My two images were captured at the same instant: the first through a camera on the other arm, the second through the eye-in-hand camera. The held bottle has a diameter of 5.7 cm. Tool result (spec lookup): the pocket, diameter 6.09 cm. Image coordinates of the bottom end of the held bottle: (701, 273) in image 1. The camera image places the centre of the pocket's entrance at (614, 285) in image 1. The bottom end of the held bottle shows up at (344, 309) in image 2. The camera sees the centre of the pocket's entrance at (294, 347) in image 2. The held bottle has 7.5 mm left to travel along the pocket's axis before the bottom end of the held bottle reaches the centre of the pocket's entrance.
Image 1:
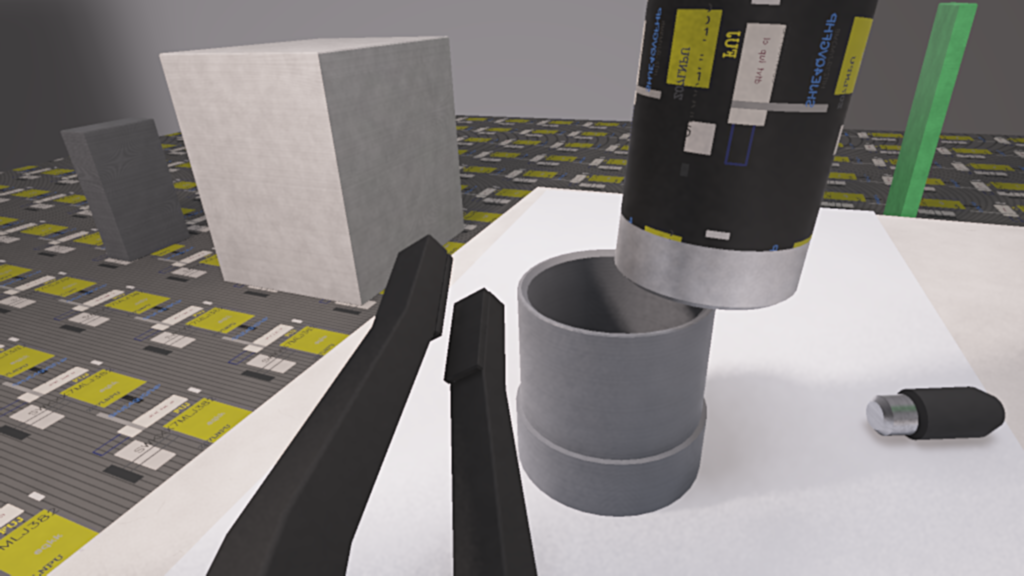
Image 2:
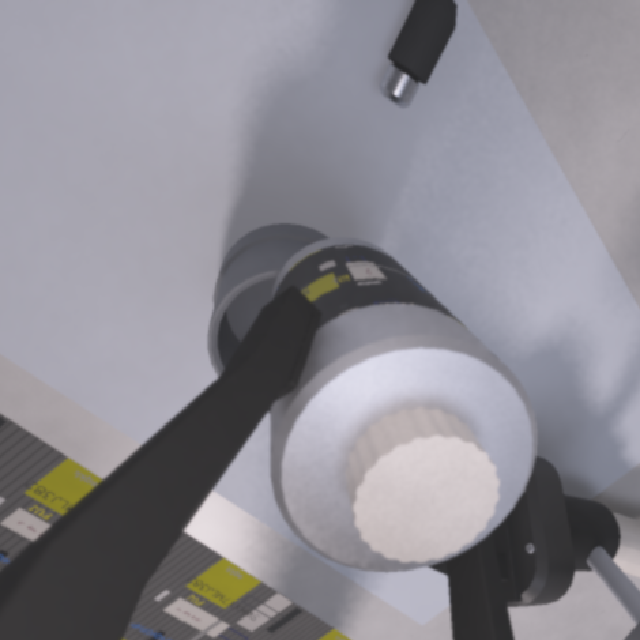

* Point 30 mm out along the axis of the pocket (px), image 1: (618, 202)
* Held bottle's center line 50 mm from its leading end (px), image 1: (733, 115)
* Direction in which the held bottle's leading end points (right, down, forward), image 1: [-0.05, 0.91, 0.42]
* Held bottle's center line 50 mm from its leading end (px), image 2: (362, 350)
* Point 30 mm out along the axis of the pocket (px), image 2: (296, 380)
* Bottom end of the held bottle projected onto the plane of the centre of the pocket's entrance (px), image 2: (342, 303)
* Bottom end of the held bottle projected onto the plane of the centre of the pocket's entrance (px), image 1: (698, 294)
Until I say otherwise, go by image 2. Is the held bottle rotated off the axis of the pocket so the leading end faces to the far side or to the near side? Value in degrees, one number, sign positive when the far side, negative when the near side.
5
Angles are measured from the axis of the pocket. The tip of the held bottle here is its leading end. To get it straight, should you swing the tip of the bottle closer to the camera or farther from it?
closer
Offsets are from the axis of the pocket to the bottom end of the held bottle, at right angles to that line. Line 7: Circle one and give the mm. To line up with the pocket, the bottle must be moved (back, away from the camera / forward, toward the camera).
Back, away from the camera, 17 mm
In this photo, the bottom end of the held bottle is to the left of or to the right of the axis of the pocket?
Right
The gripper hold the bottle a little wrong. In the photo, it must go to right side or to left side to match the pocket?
Left side
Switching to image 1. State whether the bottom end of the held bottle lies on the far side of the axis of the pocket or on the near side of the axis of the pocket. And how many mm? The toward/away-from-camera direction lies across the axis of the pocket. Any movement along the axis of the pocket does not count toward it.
Near side, 1 mm
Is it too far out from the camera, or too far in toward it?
Too far in toward the camera, 1 mm.
